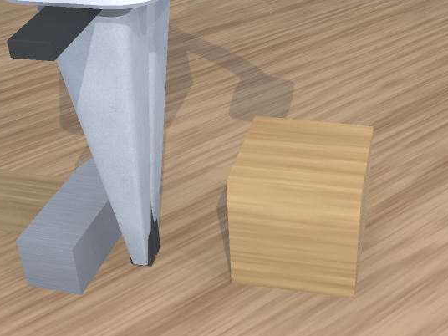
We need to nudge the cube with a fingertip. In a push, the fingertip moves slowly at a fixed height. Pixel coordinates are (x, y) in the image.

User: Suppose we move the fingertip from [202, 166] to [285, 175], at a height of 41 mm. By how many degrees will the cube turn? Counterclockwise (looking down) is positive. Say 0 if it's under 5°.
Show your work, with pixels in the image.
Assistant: In the image, it goes mostly right.
The center of mass is at [303, 204]. Projected to the push's height, it's at [303, 176].
The push's line passes through the center of mass.
Pushing right, through the center of mass, slides it with almost no turn.
Answer: 0
